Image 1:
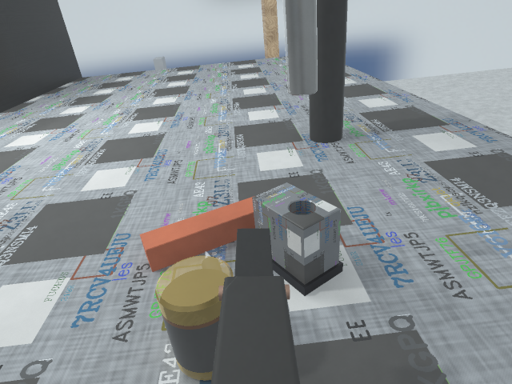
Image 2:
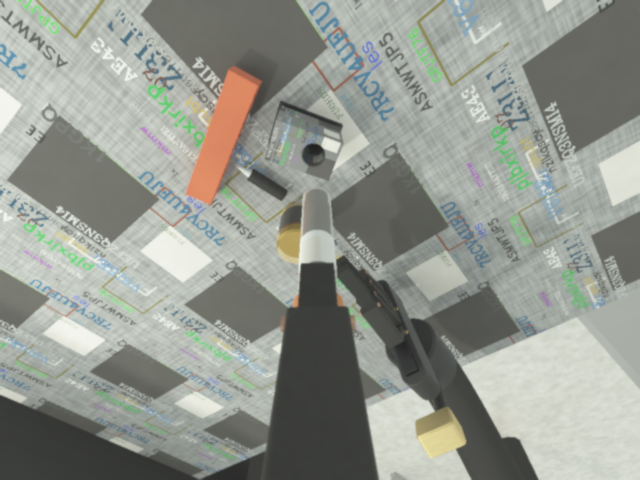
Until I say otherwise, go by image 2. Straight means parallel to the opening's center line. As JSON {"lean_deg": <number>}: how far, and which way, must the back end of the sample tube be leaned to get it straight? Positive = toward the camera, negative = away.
{"lean_deg": 2}
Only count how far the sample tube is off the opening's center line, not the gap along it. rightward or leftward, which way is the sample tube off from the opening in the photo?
rightward
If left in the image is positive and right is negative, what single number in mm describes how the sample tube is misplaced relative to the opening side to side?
-2.1 mm
